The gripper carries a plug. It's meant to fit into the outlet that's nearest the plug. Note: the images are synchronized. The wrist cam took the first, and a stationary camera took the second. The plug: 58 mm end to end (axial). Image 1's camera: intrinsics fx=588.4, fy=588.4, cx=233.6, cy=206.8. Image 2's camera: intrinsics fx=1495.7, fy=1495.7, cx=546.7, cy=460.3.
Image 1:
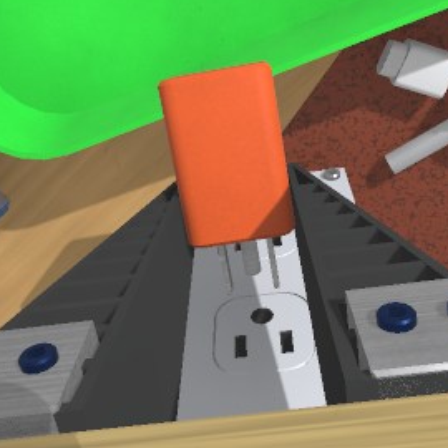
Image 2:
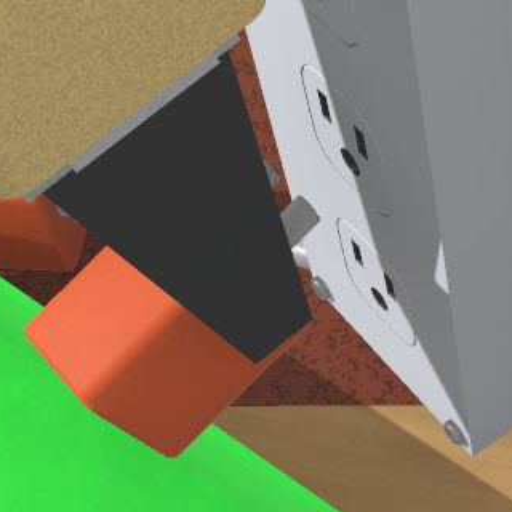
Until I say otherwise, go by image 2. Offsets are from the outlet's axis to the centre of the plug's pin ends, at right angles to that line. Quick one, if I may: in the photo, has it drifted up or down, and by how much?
Down, 4.8 mm

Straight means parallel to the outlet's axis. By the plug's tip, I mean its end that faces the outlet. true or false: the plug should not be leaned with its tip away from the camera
false

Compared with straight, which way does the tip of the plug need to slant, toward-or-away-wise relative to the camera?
Away from the camera

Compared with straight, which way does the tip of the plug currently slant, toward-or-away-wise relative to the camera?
Toward the camera

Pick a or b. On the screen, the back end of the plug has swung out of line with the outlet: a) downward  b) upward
a

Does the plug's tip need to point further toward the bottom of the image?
Yes

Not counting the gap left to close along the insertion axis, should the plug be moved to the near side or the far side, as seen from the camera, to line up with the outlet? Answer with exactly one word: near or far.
near

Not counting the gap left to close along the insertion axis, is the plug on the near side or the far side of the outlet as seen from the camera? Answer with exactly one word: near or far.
far
